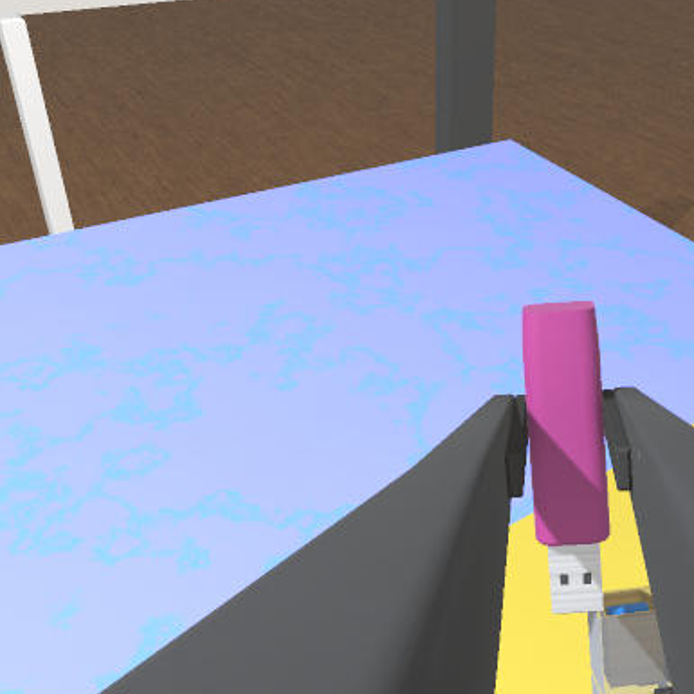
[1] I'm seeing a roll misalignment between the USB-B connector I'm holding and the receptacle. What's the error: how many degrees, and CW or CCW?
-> 10° CW
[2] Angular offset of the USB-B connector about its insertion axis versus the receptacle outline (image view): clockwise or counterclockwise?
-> clockwise
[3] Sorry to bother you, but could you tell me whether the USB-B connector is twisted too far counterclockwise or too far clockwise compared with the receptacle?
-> Clockwise
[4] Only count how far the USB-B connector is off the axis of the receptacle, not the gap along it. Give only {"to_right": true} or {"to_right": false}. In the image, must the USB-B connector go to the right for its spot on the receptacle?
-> {"to_right": true}
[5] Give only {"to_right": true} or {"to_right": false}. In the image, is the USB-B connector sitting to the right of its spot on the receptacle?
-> {"to_right": false}
